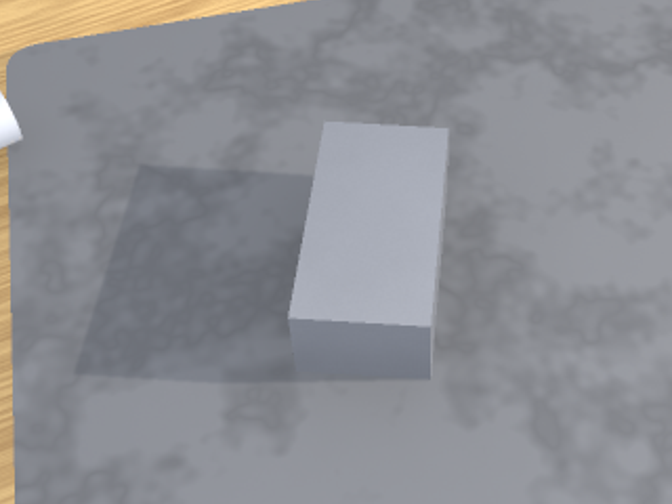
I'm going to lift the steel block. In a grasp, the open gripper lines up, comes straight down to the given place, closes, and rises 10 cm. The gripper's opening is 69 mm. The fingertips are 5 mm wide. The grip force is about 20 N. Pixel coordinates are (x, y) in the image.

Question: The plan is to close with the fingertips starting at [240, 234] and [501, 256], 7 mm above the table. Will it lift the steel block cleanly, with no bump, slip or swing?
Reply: Yes.
